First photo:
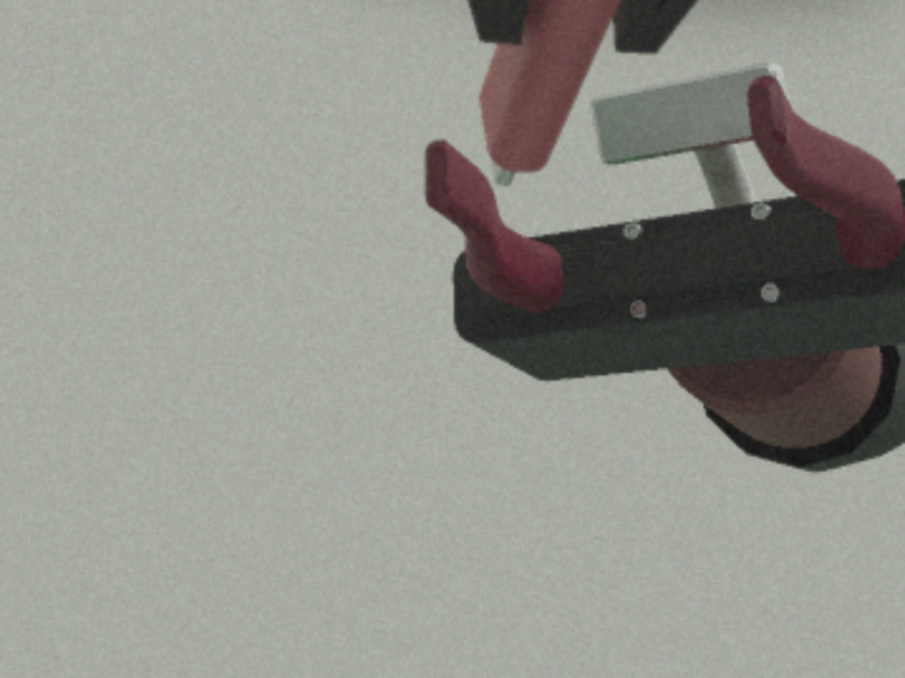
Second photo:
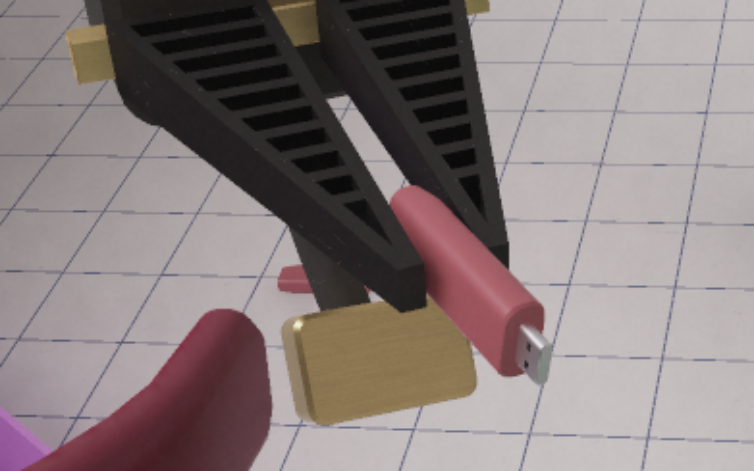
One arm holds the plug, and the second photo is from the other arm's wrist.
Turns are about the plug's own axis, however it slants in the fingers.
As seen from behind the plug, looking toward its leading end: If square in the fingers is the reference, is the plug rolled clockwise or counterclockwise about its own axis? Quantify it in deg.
9° counterclockwise

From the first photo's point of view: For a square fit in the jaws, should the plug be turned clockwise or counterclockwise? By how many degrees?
9° clockwise
